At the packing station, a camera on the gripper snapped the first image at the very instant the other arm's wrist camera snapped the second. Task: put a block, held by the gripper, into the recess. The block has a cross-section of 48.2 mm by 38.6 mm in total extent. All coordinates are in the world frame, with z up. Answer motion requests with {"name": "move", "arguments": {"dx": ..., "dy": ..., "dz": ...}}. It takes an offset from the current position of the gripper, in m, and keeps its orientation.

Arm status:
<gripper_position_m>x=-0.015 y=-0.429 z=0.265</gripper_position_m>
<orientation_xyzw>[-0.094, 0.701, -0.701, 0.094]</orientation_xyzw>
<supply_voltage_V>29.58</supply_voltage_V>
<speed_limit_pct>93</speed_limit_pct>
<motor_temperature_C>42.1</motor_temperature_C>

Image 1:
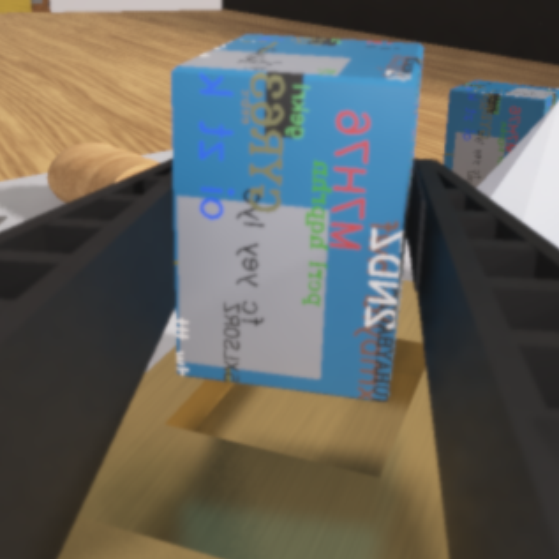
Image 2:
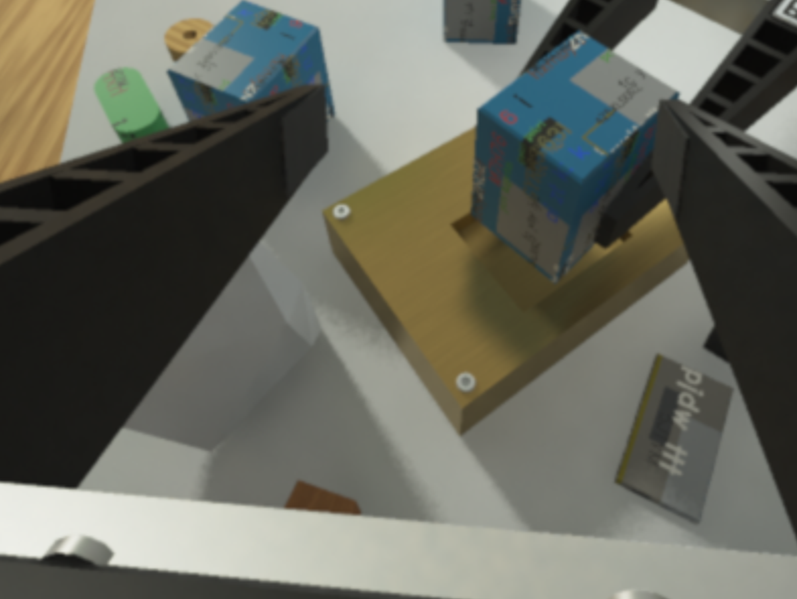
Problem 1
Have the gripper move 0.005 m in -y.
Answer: {"name": "move", "arguments": {"dx": 0.000, "dy": -0.005, "dz": 0.000}}
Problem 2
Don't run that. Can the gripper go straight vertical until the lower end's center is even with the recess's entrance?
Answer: {"name": "move", "arguments": {"dx": 0.000, "dy": 0.000, "dz": -0.014}}
